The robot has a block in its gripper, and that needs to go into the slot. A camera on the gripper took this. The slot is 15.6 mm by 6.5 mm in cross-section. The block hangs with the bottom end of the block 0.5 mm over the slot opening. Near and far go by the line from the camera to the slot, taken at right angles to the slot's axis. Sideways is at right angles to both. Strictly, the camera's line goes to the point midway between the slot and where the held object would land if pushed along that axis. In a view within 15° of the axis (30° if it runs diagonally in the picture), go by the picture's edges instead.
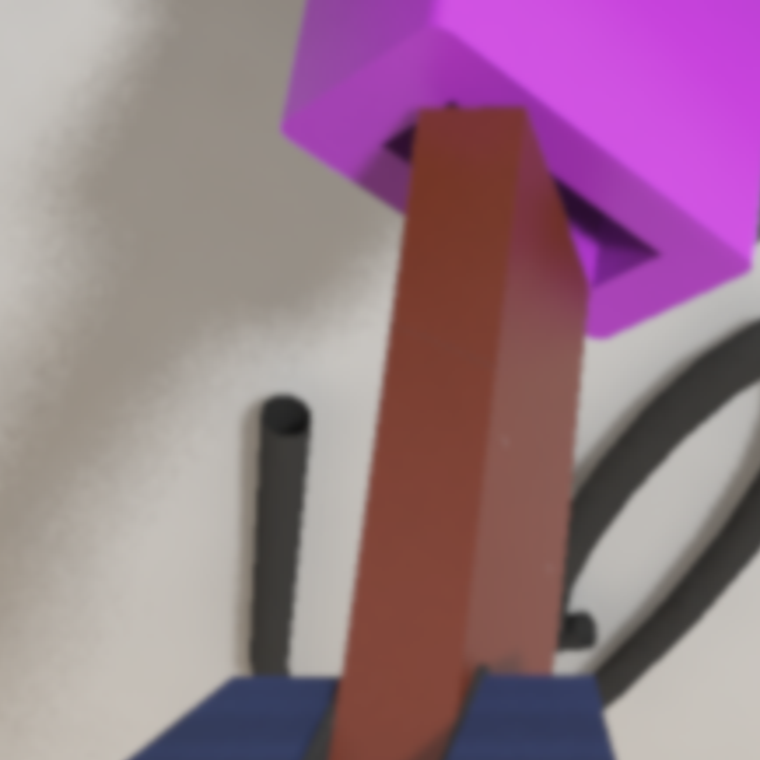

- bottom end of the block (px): (511, 195)
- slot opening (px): (526, 201)
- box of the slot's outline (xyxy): [379, 99, 663, 290]
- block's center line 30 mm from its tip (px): (458, 657)
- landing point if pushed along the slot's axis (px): (512, 188)
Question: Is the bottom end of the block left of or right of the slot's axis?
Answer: left
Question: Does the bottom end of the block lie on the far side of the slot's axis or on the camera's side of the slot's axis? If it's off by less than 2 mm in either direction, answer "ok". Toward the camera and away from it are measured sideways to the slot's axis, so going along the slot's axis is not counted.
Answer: ok
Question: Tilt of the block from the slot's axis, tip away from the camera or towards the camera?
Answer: away
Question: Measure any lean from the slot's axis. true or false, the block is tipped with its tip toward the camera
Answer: false
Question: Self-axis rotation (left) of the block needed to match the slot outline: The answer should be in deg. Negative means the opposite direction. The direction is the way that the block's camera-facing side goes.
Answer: 35.3
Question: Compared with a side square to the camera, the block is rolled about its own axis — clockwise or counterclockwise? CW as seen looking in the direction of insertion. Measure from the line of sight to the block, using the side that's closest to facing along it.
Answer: counterclockwise
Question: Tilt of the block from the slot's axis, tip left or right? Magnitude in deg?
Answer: left, 1.9°
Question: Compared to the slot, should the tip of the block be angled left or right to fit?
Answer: Right.
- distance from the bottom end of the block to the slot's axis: 1 mm
